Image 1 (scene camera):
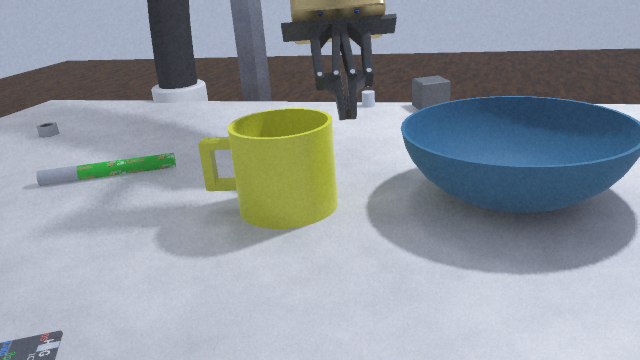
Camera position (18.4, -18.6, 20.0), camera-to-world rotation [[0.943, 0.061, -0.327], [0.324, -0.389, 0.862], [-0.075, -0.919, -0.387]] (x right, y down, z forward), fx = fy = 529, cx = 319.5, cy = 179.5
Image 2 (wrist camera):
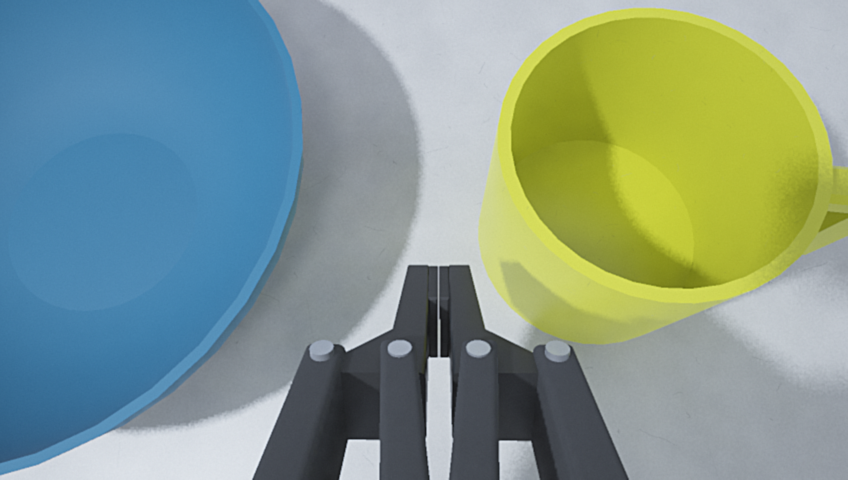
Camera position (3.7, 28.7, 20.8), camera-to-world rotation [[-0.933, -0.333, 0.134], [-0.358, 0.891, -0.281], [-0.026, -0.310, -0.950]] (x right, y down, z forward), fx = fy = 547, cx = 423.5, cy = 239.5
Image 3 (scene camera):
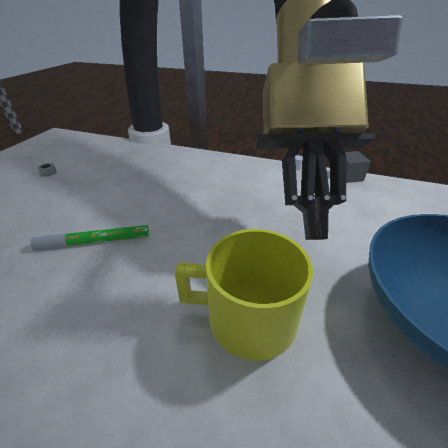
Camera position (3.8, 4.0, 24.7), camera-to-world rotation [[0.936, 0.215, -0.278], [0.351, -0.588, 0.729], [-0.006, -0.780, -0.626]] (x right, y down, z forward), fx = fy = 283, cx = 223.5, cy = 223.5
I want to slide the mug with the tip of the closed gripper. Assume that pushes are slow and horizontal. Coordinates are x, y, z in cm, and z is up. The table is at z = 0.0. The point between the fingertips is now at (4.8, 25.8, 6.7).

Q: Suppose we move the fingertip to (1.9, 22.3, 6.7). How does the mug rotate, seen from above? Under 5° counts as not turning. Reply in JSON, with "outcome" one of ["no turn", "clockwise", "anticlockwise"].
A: {"outcome": "no turn"}

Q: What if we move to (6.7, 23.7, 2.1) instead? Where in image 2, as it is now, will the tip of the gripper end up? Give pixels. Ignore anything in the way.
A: (408, 250)

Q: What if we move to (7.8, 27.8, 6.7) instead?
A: (305, 326)
